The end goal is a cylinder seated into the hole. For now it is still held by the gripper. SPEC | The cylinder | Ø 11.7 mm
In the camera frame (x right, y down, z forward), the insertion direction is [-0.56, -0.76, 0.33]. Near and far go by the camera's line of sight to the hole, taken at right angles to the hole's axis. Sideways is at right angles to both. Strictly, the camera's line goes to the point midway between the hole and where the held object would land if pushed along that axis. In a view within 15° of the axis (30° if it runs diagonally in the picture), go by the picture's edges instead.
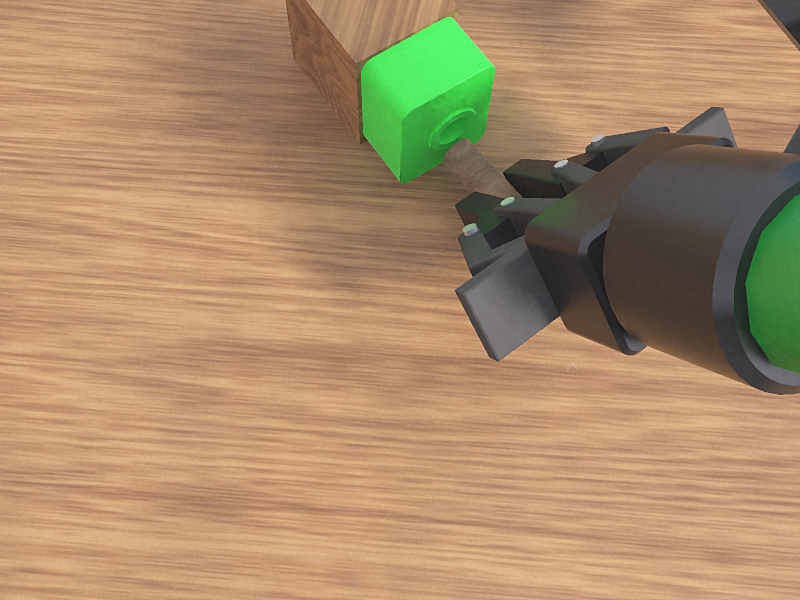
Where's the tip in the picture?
(456, 151)

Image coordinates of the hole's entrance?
(453, 130)

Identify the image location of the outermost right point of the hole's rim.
(468, 118)

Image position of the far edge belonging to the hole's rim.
(458, 136)

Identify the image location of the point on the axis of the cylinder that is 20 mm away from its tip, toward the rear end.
(493, 191)

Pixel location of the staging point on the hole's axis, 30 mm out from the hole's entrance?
(507, 196)

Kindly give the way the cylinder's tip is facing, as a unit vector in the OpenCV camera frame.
[-0.61, -0.73, 0.31]

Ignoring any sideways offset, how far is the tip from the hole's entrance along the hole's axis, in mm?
2.0 mm

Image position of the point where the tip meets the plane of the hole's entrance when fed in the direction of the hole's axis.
(452, 146)

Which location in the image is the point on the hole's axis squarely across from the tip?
(457, 135)

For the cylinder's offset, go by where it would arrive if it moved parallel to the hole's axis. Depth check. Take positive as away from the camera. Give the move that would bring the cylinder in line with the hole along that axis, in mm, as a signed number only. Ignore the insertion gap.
-9.6

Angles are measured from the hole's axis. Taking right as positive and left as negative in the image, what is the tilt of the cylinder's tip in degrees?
-3°

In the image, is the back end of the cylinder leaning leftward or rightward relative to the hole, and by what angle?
Rightward, 3°

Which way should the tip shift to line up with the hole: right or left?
Right

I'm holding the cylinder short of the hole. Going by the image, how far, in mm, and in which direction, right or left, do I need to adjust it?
3.6 mm, right
